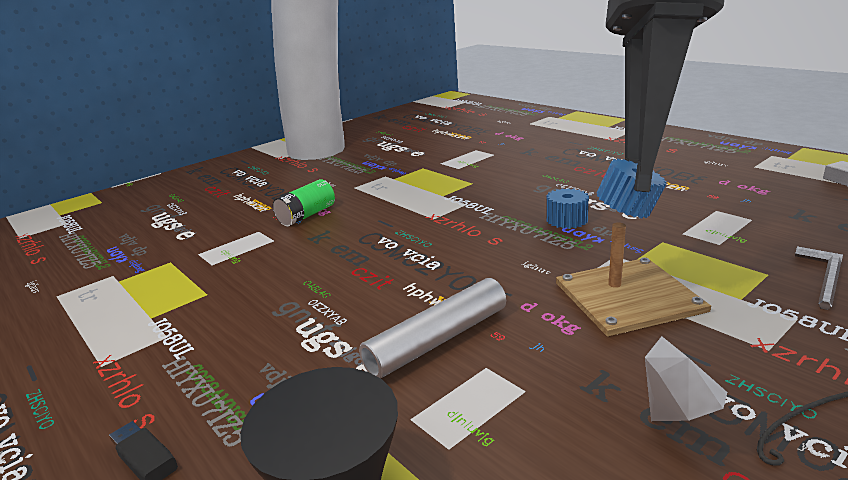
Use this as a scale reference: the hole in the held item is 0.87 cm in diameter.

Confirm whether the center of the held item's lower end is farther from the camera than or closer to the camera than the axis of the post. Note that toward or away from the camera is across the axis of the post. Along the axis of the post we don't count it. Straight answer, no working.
Closer
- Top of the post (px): (619, 225)
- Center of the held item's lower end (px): (622, 203)
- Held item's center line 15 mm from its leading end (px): (634, 181)
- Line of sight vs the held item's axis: 72°
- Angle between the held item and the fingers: 23°
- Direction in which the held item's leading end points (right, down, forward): [-0.28, 0.83, 0.48]
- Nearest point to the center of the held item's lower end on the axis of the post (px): (620, 201)
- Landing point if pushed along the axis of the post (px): (621, 227)
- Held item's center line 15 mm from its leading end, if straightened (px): (624, 179)
